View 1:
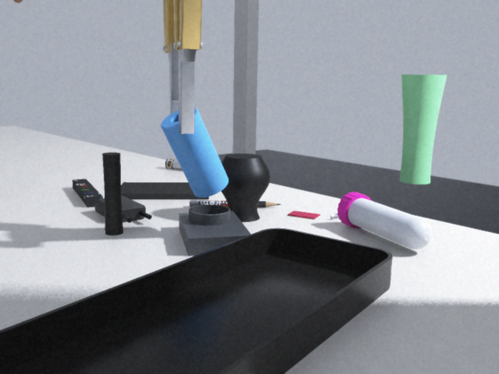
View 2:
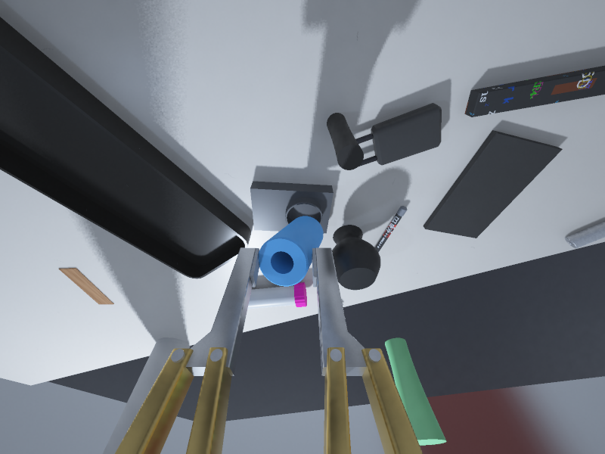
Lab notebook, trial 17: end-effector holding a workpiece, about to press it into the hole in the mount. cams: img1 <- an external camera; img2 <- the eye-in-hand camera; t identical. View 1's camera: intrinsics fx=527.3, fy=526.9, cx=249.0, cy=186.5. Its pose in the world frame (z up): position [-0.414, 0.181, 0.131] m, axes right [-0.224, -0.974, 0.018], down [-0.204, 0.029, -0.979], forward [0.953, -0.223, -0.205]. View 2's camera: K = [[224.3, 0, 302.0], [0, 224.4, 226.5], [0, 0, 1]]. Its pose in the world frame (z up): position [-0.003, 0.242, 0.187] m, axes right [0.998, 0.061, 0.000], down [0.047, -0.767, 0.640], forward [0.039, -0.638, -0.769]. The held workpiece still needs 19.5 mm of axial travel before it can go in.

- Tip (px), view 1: (211, 186)
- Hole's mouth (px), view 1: (209, 209)
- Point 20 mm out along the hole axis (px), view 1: (209, 185)
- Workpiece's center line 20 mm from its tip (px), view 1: (201, 166)
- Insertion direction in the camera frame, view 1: [-0.02, 0.98, 0.20]
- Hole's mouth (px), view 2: (304, 218)
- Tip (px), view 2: (305, 233)
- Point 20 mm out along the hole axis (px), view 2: (304, 232)
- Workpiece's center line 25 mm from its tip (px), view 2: (298, 242)
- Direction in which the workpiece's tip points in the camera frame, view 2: [0.22, -0.23, 0.95]
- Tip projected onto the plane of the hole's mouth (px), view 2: (305, 219)
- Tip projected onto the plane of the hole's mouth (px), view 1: (211, 208)
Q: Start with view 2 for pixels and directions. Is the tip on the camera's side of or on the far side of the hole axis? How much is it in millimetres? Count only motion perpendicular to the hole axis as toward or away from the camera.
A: 1.5 mm to the far side
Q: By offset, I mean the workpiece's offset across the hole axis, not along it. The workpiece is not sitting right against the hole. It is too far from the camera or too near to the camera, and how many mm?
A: Too far from the camera, by 1.5 mm.
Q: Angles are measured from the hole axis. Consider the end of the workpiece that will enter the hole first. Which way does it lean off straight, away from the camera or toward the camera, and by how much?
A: Away from the camera, 26.5°
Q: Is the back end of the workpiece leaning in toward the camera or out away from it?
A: toward
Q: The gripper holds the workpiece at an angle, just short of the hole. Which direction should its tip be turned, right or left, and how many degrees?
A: Left, 12.3 degrees
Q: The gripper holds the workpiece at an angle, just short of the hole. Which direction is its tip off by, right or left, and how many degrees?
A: Right, 12.3 degrees
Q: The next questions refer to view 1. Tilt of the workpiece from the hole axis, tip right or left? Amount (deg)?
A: 22.0° right
